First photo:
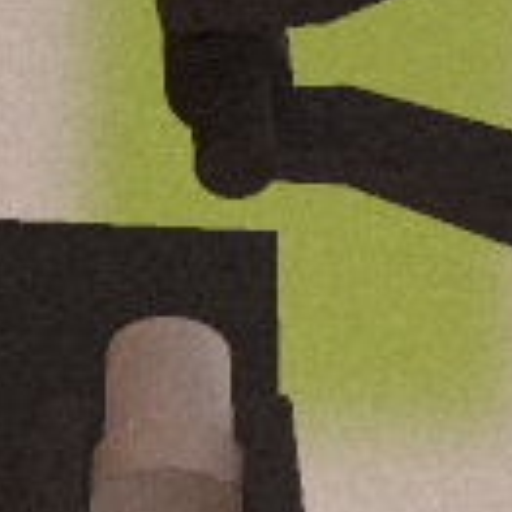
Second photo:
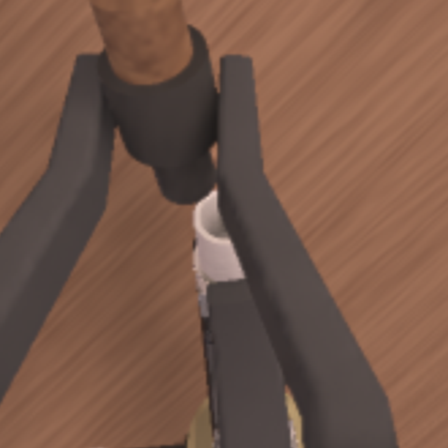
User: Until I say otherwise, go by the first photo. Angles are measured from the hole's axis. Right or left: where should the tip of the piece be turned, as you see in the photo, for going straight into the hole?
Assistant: left
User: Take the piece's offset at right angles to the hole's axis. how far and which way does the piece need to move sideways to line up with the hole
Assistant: 9.9 mm left
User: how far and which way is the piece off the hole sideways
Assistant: 9.9 mm right
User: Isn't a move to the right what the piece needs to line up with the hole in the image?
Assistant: No
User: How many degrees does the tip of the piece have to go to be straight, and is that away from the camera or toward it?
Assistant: 5°, toward the camera
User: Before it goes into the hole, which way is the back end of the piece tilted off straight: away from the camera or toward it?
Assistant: The back end is tilted 5° toward the camera.
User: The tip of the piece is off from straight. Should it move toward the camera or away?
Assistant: toward
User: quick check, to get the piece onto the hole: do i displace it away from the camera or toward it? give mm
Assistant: away from the camera, 8.3 mm
